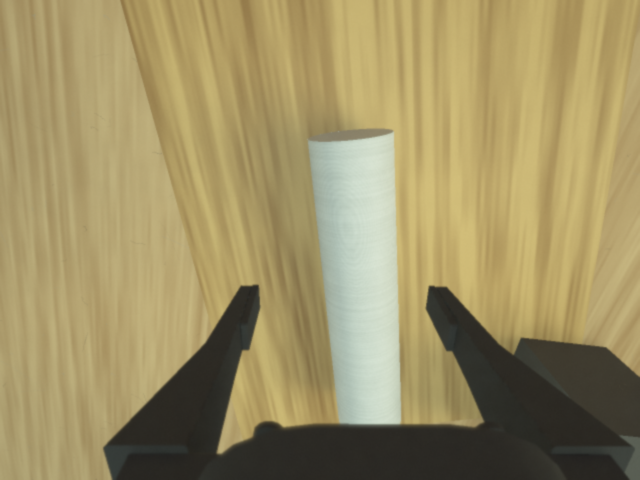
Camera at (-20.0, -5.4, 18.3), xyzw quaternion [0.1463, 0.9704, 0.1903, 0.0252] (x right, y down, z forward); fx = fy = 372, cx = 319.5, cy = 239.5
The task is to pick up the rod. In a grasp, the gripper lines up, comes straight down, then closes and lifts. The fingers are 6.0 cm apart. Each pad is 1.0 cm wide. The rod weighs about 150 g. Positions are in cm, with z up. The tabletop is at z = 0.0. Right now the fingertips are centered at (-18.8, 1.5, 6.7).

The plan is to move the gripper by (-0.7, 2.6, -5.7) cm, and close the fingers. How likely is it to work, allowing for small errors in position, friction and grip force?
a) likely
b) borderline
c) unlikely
a
